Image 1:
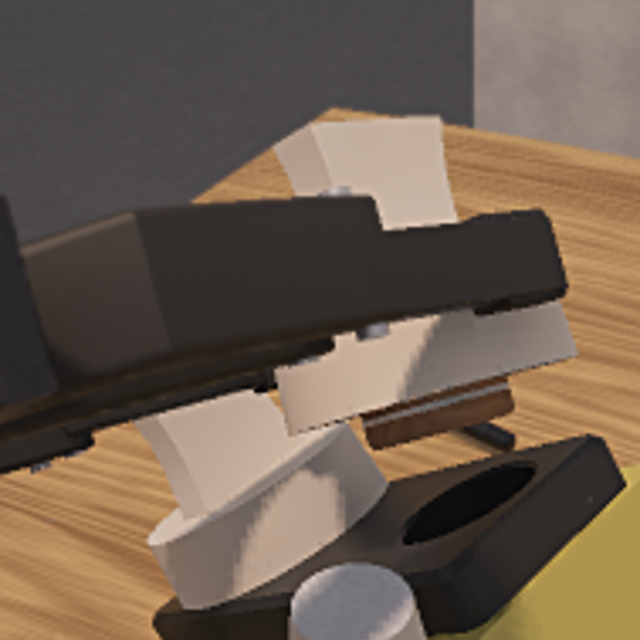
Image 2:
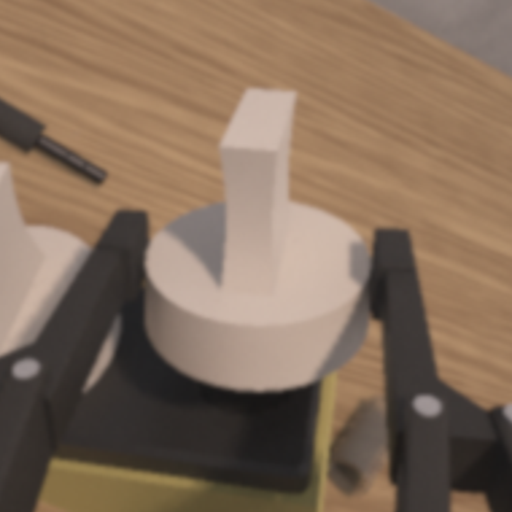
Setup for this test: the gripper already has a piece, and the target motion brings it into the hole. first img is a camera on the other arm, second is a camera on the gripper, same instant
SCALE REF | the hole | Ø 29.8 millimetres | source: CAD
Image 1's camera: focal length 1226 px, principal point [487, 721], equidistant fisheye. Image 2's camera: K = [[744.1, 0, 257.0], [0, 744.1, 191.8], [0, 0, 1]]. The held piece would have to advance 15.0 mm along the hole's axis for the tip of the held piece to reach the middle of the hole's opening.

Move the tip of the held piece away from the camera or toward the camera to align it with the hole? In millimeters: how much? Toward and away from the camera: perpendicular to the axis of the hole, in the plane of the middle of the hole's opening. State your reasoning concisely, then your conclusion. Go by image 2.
Image 2: leading end at [257, 332], hole at [247, 363]
Image 1: leading end at [443, 431], hole at [466, 500]
Let g be the gap along the axis, d the offset away from image 2's camera, and s the offset to the right in image 2
s ≈ 3.4 mm
In image 2 it looks 7.5 mm out along the axis: 0.53 g + 0.85 d - 0.01 s = 7.5
In image 1 it looks 13.9 mm out along the axis: 0.97 g + 0.21 d - 0.15 s = 13.9
Solving: g = 15.0 mm, d = -0.5 mm
So: Away, 0.5 mm
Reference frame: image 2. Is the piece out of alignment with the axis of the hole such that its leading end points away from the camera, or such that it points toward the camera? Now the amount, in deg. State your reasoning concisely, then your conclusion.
If it were straight, the piece would be seen about 34° from end-on
It's seen about 50° from end-on
Its back end leans 50 - 34 = 16° away from the camera, so its leading end points toward the camera
So: Toward, 16°
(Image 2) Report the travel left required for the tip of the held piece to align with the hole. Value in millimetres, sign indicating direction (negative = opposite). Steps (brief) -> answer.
Leading end at [257, 332], hole at [247, 363]
Gap along the axis ≈ 15.0 mm
Pushed straight in, it lands at [259, 363]
Its miss has a component of 12.3 px right
Scale that way ≈ 3.57 px/mm
Offset = 12.3 / 3.57 = 3.4 mm
So: +3.4
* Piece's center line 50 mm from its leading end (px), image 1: [374, 187]
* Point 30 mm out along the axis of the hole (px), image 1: [393, 370]
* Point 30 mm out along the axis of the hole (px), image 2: [240, 299]
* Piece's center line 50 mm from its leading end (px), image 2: [259, 165]
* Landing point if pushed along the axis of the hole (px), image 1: [479, 497]
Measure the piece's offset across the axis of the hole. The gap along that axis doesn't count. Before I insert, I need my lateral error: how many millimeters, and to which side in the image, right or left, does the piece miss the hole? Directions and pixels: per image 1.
2.6 mm, right
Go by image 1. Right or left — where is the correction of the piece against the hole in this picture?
Left
